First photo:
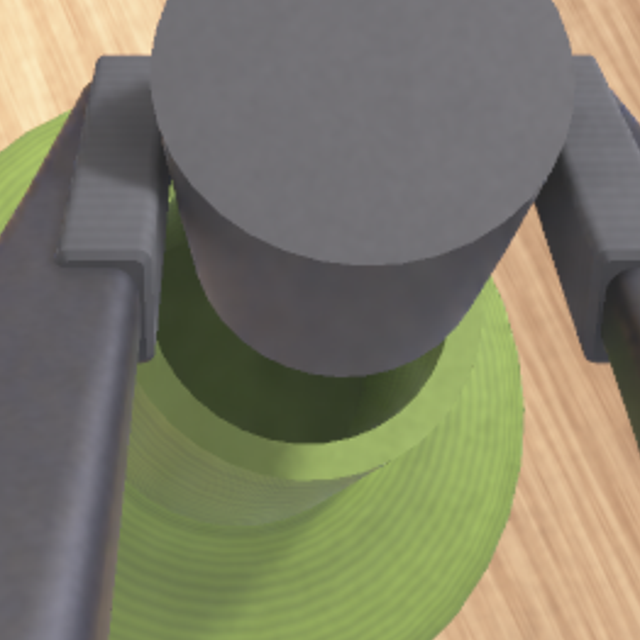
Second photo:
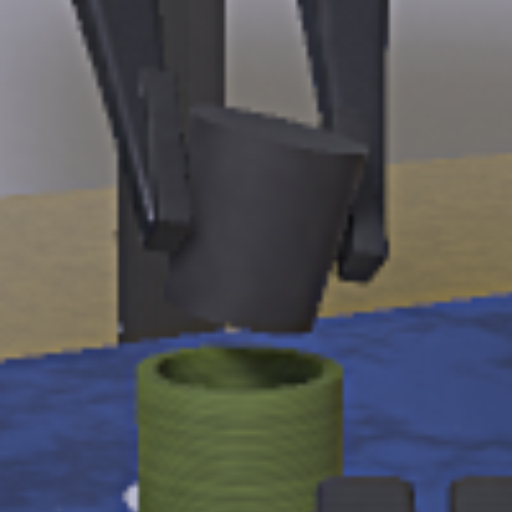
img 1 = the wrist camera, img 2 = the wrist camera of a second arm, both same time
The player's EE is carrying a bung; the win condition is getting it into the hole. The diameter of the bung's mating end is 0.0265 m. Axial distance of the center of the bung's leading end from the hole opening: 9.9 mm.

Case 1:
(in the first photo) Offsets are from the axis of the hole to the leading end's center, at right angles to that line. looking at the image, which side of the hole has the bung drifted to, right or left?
right
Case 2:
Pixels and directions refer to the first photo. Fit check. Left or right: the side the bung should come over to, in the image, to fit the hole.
Left
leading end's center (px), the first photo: [339, 234]
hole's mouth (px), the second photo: [240, 368]
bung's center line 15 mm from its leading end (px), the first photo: [350, 157]
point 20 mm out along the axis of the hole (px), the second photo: [240, 245]
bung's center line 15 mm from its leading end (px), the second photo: [259, 219]
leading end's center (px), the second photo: [238, 310]
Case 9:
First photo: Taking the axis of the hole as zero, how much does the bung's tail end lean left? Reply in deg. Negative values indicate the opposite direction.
+11
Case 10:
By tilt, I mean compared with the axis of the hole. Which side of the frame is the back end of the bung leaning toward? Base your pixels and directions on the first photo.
Left
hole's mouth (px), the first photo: [300, 287]
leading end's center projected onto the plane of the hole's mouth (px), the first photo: [311, 267]
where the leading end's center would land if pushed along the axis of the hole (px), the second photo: [238, 371]
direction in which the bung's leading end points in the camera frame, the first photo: [0.00, 0.44, 0.90]
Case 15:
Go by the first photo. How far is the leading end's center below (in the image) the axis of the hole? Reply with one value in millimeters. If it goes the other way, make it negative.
-1.9
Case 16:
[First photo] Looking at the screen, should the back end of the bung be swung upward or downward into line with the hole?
downward
